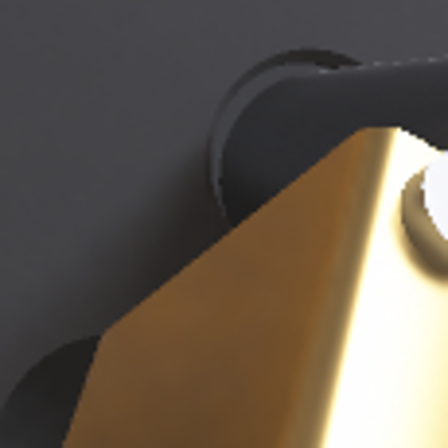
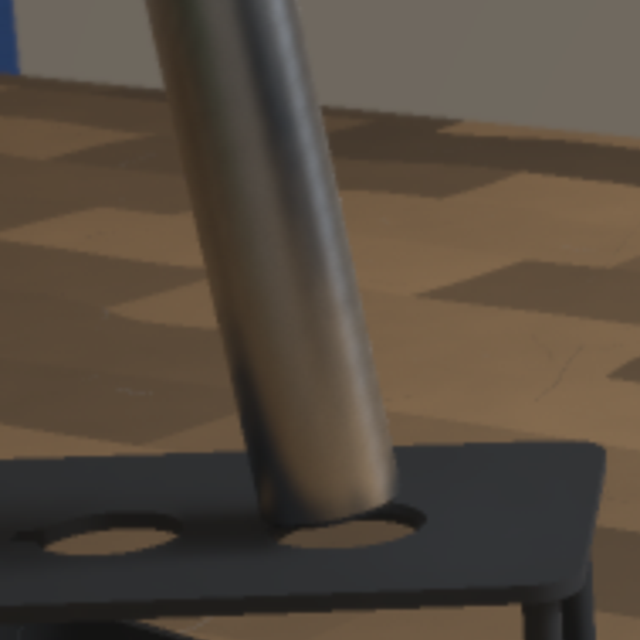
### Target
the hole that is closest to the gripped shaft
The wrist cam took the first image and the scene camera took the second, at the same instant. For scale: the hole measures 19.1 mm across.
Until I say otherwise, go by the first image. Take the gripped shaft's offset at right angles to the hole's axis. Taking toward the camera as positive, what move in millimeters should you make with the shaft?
-1 mm
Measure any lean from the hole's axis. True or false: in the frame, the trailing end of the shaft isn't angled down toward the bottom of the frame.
False
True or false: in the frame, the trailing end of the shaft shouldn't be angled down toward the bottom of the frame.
True
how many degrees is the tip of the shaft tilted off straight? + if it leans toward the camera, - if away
-6°
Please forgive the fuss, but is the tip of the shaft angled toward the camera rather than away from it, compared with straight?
No
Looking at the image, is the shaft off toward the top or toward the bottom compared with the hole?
It's off toward the bottom of the image.
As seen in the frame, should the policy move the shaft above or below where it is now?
Above
